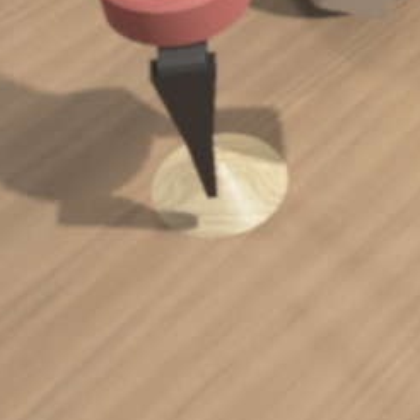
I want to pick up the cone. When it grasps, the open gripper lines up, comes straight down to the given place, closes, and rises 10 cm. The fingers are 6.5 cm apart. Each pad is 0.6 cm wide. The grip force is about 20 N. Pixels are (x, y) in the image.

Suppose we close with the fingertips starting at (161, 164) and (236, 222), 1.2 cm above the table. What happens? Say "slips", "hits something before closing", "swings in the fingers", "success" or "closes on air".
slips
